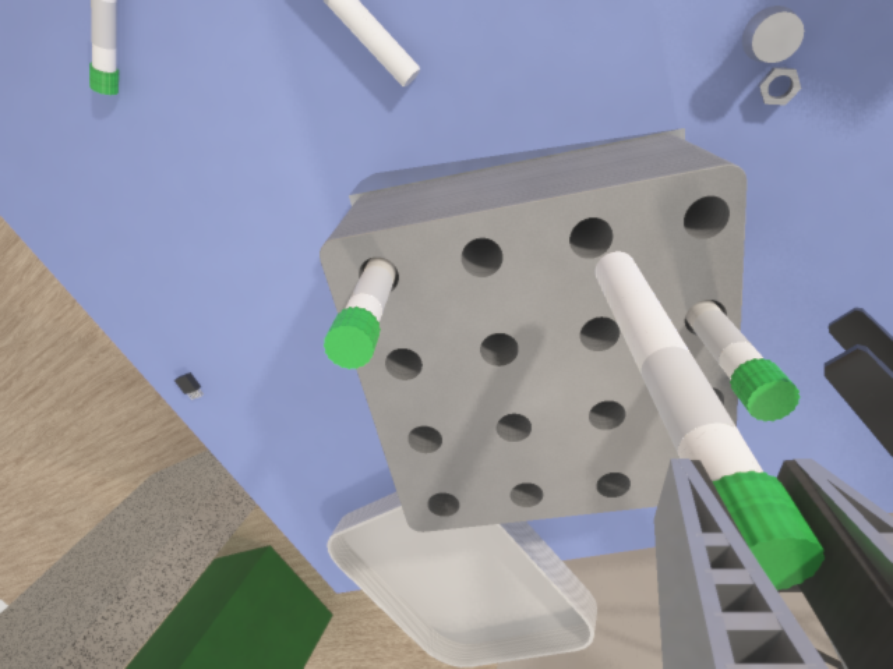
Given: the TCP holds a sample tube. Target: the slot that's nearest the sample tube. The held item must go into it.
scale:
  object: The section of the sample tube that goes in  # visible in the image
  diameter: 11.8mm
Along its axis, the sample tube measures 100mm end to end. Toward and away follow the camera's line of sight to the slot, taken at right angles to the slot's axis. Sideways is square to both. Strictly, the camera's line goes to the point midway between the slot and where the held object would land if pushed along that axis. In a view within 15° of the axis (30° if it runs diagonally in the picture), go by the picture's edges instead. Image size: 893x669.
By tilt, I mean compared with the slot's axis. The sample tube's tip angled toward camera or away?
toward
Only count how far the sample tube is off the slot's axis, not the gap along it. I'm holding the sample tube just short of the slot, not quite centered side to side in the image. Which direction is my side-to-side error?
Rightward.
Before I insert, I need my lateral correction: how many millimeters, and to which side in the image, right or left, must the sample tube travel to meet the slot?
1.6 mm, left
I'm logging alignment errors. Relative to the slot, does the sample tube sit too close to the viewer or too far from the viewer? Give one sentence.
It sits too close to the viewer.
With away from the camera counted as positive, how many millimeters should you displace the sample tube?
1.3 mm
